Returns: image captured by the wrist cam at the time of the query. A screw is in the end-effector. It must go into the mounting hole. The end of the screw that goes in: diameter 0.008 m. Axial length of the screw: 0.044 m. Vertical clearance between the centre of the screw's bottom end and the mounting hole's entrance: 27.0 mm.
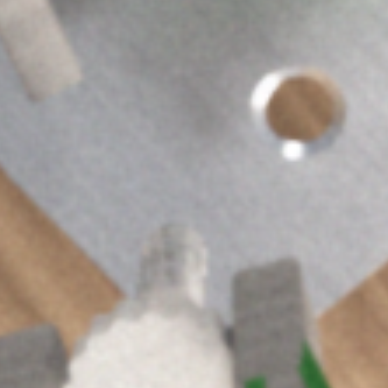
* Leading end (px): (174, 252)
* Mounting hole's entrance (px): (299, 112)
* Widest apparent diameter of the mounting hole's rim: 71 px
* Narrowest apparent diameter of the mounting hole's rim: 68 px
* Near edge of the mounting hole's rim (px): (304, 77)
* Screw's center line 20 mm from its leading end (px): (168, 312)
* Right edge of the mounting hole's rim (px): (334, 116)
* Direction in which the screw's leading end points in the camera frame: [0.01, -0.40, 0.92]
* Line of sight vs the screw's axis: 19.9°
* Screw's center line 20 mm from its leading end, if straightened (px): (161, 314)
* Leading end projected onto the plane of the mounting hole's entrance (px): (189, 183)
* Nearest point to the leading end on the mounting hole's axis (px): (297, 173)
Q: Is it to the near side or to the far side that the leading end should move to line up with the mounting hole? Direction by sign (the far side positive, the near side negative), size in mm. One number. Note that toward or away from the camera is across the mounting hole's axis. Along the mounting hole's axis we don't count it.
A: -12.0
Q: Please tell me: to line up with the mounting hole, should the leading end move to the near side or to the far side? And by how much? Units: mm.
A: 12.0 mm to the near side
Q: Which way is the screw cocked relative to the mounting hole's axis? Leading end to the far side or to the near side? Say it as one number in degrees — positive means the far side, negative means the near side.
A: 1.0
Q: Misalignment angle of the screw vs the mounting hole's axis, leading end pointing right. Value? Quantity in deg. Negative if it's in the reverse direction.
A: -2.2
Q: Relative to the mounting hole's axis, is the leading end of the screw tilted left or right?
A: Left
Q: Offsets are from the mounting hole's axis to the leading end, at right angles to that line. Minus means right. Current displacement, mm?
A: 13.6 mm
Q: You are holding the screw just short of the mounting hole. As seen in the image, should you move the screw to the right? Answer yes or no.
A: Yes
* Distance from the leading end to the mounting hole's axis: 18.2 mm
